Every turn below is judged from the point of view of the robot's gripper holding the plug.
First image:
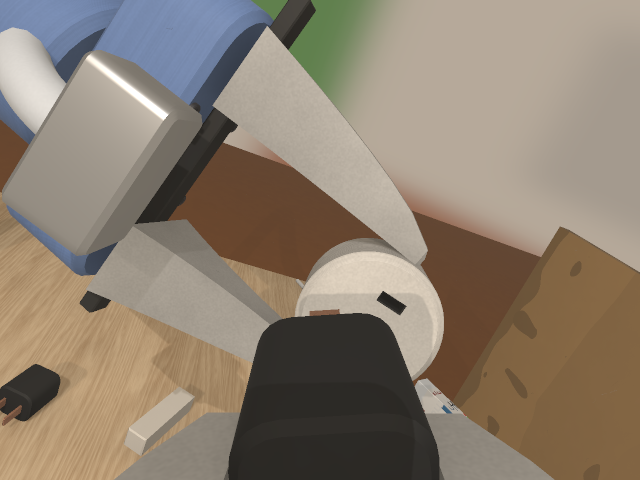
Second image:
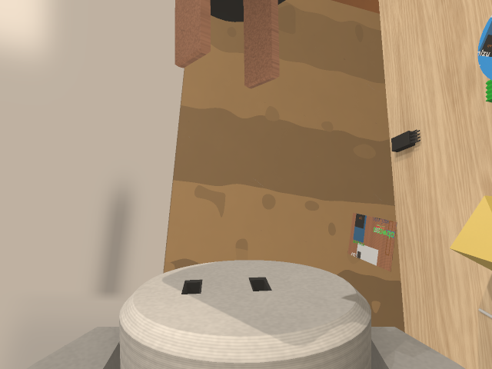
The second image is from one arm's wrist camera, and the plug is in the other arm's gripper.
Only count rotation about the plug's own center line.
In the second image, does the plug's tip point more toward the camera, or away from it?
Toward
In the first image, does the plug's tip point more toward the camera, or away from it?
Away
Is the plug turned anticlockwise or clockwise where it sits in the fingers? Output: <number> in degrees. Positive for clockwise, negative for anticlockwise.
-2.9
